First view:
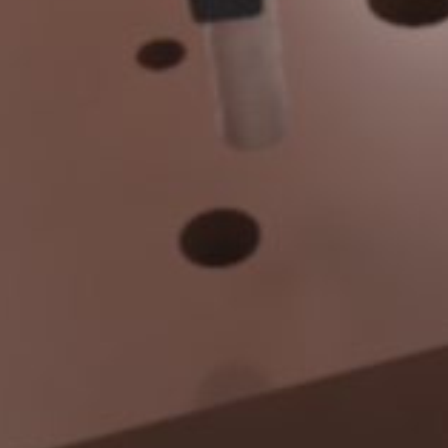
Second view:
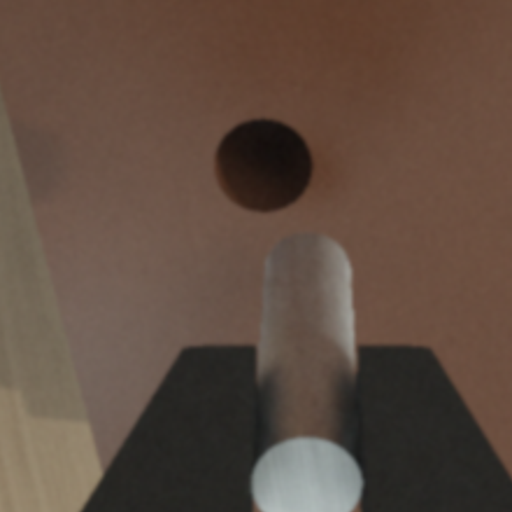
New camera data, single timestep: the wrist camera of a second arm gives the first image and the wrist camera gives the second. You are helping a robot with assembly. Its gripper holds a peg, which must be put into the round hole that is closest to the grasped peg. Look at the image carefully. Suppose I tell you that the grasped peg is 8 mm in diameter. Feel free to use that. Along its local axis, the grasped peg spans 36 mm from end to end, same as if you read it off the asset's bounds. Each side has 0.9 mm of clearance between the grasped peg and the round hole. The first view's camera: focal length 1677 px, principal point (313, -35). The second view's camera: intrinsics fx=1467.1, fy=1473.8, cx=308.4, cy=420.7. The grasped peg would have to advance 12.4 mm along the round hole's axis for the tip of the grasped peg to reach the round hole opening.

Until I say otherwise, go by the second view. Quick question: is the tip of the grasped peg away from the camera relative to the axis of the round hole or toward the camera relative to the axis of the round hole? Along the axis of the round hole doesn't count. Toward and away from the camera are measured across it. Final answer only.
Away
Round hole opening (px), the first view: (220, 237)
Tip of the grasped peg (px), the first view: (254, 127)
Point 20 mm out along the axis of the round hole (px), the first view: (201, 108)
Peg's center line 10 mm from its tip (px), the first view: (245, 60)
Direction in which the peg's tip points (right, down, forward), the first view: [0.07, 0.80, 0.59]
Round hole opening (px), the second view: (263, 166)
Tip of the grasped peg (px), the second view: (307, 271)
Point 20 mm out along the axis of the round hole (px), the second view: (257, 251)
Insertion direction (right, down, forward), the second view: [0.00, -0.52, 0.85]
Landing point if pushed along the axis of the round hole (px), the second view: (307, 218)
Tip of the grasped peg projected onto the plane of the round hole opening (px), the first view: (263, 205)
